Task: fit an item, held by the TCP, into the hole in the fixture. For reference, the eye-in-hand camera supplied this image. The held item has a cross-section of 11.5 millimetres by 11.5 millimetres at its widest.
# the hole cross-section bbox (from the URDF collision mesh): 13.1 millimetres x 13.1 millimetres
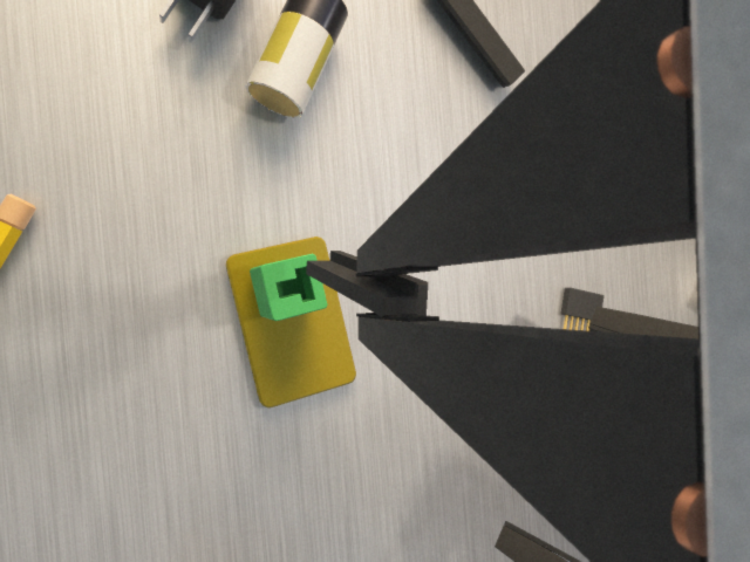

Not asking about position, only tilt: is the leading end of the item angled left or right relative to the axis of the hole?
Left
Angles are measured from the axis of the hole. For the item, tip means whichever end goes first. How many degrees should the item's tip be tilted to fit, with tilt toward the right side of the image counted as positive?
3.5°
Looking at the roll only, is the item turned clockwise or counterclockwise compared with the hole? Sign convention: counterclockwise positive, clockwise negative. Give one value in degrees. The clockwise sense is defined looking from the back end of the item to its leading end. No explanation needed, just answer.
-12.9
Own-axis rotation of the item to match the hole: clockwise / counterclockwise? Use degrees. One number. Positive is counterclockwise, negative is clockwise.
12.9
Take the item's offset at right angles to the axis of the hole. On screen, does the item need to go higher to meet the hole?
No
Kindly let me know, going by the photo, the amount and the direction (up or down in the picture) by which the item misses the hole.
Up, 6.7 mm
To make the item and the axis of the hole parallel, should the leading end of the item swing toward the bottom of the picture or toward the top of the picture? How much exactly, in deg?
Down, 10.2°
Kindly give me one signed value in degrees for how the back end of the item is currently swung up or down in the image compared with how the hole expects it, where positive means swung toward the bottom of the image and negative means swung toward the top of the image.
+10.2°
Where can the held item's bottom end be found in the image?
(322, 267)
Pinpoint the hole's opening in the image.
(294, 287)
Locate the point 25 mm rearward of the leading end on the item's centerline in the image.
(346, 278)
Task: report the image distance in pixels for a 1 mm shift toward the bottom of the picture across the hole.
2.7
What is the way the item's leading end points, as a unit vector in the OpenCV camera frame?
[-0.37, -0.16, 0.91]
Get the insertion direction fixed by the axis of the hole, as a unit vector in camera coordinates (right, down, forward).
[-0.32, 0.02, 0.95]
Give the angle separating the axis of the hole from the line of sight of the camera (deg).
10.8°
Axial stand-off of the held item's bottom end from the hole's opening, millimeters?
Unclear when looking along the axis: about 9 to 32 mm. A side view would help.
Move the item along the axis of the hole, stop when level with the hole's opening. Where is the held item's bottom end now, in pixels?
(307, 269)
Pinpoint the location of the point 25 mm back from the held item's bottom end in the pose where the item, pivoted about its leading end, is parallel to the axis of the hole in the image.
(342, 263)
